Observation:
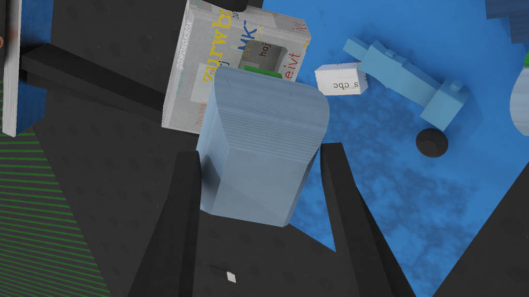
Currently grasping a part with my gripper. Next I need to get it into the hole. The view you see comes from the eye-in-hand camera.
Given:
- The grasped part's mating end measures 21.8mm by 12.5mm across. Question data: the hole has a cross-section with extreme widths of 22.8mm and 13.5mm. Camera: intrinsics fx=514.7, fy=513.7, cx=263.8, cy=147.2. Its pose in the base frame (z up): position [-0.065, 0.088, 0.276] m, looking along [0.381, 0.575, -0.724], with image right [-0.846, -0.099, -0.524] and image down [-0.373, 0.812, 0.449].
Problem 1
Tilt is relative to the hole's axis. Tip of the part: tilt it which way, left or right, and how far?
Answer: 4° to the left
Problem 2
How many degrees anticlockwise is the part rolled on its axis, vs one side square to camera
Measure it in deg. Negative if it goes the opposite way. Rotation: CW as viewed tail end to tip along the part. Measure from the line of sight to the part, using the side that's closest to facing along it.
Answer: -17
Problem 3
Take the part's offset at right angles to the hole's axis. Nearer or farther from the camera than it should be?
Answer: farther
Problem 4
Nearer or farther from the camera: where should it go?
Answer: nearer
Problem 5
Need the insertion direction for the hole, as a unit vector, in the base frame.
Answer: [0.62, 0.00, -0.79]
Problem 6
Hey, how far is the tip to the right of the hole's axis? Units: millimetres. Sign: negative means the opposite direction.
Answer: -2.6
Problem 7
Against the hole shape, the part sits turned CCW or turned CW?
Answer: CCW
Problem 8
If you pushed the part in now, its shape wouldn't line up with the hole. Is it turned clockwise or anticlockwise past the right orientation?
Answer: It's turned anticlockwise past it.
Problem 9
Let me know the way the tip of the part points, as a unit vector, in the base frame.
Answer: [0.56, 0.01, -0.83]
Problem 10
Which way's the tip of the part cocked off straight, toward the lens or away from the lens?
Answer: Away
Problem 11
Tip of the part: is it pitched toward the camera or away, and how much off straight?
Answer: Away, 2°
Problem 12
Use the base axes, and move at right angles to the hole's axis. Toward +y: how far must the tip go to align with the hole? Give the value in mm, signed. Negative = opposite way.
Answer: -4.0
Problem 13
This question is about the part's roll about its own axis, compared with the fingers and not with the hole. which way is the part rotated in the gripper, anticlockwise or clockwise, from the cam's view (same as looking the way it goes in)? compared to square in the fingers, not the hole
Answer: clockwise
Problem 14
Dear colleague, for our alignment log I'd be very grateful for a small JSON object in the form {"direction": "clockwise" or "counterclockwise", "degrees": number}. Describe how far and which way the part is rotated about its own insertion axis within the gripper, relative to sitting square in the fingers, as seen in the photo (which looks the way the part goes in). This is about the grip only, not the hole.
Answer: {"direction": "clockwise", "degrees": 18}
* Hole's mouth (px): (258, 76)
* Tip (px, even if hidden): (253, 92)
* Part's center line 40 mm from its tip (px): (256, 167)
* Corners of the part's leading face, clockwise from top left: (245, 65), (275, 72), (261, 116), (232, 110)
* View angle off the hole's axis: 29°
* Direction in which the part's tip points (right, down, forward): [-0.04, -0.57, 0.82]
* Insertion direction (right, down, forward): [-0.11, -0.58, 0.80]
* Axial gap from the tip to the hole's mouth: 3.1 mm
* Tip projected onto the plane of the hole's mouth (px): (252, 87)
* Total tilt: 4°
